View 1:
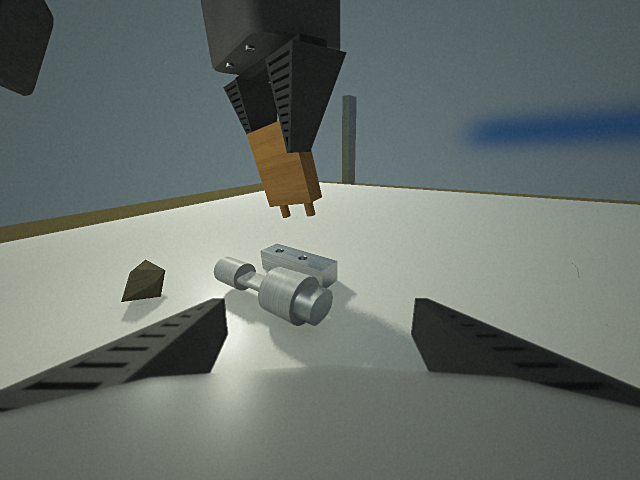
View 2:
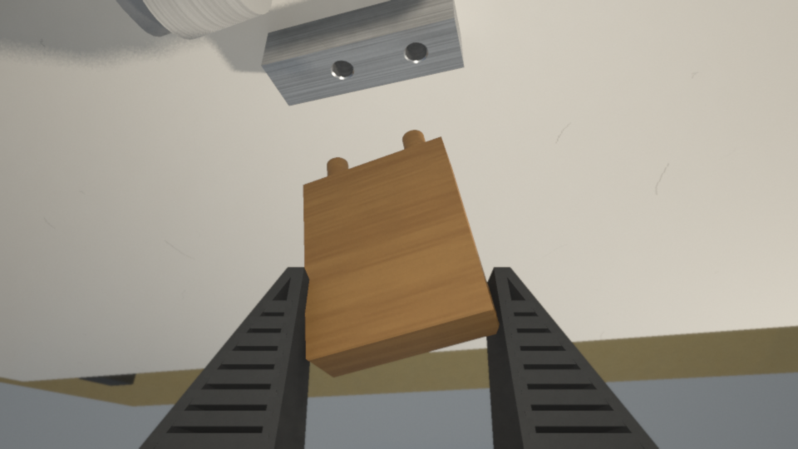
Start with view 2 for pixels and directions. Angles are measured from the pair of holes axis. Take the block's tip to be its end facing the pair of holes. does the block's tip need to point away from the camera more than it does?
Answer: no
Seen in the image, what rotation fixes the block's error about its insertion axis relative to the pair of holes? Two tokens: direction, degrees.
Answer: clockwise 2
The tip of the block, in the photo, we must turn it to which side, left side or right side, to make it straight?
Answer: right
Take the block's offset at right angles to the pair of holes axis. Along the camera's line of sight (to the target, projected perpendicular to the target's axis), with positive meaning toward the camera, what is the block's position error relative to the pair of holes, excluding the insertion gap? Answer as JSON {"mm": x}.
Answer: {"mm": -9.5}
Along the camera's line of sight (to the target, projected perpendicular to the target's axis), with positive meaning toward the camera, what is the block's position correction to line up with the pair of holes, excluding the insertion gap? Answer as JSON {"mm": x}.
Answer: {"mm": 9.5}
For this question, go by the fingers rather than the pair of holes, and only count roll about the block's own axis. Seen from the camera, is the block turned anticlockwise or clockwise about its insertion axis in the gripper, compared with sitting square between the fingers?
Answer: Anticlockwise
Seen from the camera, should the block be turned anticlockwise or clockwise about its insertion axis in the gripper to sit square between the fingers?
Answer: Clockwise
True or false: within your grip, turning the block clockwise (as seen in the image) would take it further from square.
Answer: False
